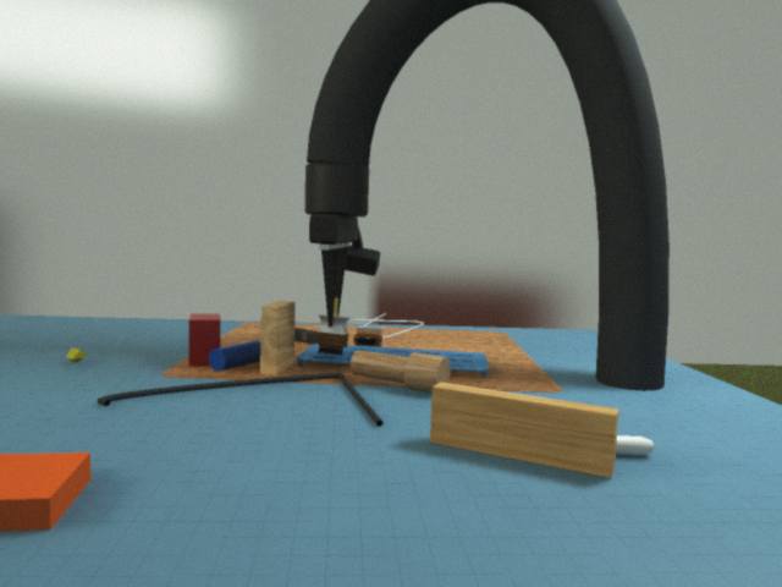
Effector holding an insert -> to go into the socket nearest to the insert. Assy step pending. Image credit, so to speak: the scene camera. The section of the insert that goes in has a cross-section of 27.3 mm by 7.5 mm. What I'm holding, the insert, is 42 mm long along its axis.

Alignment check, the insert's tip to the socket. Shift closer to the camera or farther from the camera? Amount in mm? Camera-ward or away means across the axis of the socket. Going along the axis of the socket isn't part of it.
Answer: Unclear from this view: probably between 10 mm closer and 17 mm farther. I'd look again from closer, or from another side.
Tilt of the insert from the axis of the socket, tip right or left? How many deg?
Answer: left, 4 degrees
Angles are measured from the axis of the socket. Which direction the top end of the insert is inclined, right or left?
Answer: It is inclined to the right.
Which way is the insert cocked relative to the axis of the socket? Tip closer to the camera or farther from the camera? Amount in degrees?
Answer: closer, 6 degrees
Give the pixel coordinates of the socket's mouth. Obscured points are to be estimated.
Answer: x=322, y=357
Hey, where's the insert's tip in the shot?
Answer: x=330, y=353
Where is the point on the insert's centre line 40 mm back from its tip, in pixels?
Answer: x=334, y=317
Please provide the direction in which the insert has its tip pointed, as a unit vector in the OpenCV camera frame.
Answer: [-0.10, 0.99, 0.00]
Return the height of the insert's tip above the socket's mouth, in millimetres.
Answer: 3 mm
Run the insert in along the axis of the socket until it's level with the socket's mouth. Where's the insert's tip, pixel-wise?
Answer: x=330, y=356
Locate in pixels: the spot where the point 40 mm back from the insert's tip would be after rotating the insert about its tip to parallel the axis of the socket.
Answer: x=331, y=318
